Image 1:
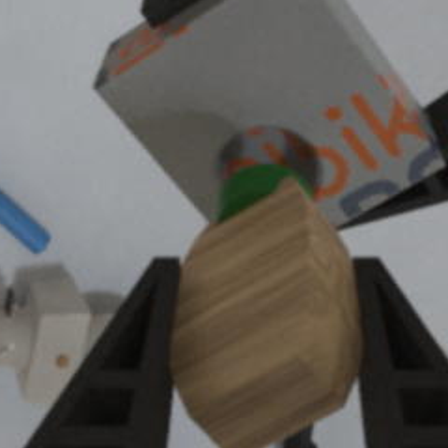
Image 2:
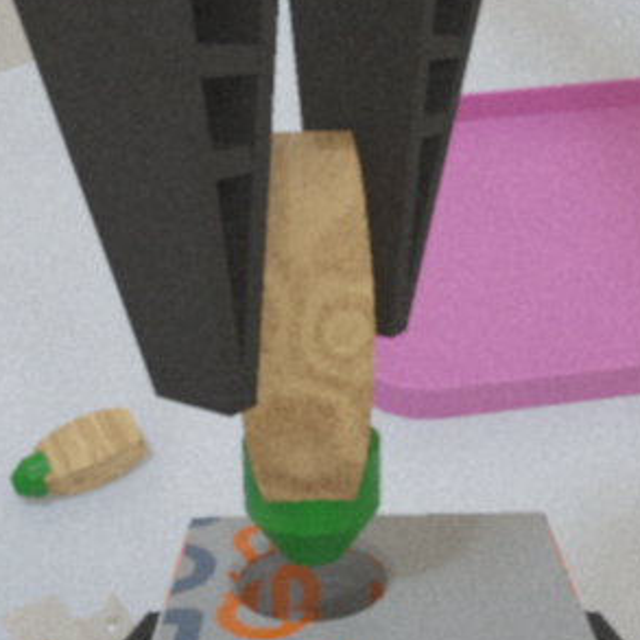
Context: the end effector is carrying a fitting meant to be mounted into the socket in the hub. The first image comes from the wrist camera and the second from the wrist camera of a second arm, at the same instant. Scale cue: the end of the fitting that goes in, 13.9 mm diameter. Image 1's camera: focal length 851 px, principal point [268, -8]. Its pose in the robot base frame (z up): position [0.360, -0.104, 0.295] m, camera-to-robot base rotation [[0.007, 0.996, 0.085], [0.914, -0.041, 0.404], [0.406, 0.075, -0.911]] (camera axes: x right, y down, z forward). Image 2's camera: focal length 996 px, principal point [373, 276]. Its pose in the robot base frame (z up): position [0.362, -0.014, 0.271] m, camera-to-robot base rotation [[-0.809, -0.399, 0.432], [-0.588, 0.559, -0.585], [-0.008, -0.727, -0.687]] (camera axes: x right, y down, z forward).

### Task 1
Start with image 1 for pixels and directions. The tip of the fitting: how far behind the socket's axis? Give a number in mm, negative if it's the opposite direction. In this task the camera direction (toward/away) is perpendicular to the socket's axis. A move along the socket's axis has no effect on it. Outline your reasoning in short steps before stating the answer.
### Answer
Image 1: tip at [266, 182], socket at [267, 174]
Image 2: tip at [313, 550], socket at [311, 573]
Let g be the gap along the axis, d the offset away from image 1's camera, and s the offset to the right in image 1
s ≈ -0.1 mm
In image 1 it looks 1.3 mm out along the axis: 0.55 g + 0.84 d = 1.3
In image 2 it looks 2.2 mm out along the axis: 0.86 g + 0.31 d - 0.41 s = 2.2
Solving: g = 2.6 mm, d = -0.1 mm
Answer: -0.1
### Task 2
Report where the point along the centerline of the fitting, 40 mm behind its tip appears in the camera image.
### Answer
[265, 396]
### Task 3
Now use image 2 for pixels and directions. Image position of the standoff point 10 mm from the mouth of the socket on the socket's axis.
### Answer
[310, 484]
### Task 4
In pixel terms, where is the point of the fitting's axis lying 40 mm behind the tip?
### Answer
[305, 161]
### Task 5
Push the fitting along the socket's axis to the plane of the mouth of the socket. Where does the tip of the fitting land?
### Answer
[313, 573]
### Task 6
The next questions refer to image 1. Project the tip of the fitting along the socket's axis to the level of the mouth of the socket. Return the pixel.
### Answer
[266, 173]
